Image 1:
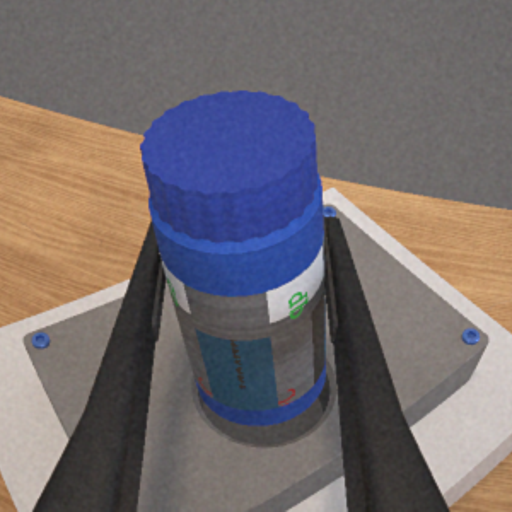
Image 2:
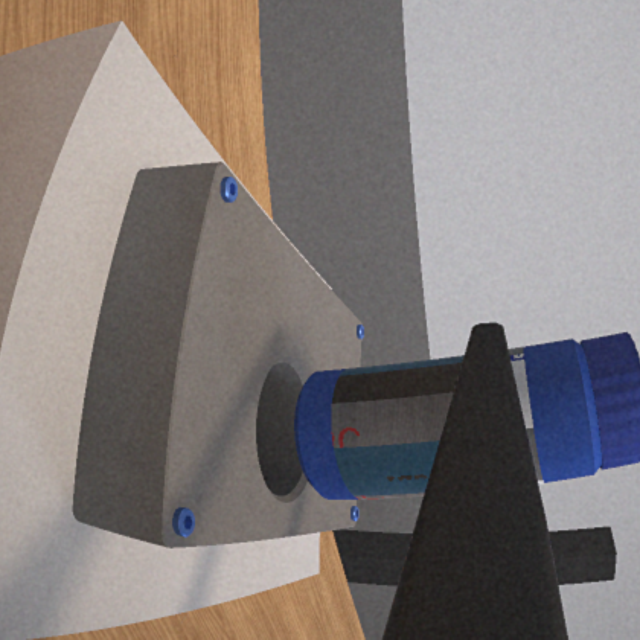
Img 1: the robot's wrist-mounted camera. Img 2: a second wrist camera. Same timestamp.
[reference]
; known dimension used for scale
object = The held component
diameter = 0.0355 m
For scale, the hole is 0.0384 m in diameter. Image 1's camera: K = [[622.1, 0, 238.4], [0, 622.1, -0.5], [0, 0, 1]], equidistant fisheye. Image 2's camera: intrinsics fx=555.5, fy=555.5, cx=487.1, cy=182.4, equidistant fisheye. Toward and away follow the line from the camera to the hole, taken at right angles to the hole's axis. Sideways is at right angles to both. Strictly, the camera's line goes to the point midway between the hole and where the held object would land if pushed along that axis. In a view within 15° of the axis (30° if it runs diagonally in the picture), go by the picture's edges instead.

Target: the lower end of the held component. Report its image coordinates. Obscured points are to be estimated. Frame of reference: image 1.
[261, 375]
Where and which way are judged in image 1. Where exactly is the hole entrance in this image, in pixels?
[264, 385]
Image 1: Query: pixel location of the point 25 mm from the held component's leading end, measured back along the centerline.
[253, 323]
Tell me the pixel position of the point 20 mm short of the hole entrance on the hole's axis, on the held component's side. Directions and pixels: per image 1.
[266, 350]
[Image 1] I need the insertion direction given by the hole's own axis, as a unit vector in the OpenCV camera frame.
[0.00, 0.91, 0.42]
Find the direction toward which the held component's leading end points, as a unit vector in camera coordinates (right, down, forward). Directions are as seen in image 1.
[0.10, 0.92, 0.39]
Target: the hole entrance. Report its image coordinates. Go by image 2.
[289, 429]
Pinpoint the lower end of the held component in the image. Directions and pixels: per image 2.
[320, 435]
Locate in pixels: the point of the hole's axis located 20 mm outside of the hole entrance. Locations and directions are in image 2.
[357, 433]
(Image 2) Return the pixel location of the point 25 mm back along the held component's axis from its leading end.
[409, 429]
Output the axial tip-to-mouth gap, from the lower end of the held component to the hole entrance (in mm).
10
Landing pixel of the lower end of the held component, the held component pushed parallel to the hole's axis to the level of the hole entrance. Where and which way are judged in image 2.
[286, 433]
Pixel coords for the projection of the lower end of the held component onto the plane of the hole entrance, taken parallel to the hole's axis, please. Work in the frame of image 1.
[260, 392]
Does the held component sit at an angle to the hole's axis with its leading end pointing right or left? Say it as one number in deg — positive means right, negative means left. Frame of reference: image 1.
6
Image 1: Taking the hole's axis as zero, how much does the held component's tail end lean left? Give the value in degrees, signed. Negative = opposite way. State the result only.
6
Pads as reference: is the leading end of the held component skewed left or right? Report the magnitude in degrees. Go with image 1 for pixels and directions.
6° right
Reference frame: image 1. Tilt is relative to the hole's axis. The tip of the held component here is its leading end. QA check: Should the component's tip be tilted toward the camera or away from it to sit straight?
The tip should be tilted 2° away from the camera.
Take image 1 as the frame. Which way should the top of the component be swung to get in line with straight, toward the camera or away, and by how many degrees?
Toward the camera, 2°
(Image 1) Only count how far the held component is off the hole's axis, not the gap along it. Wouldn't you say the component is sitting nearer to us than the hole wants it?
Yes
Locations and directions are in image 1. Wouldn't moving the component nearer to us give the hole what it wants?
No
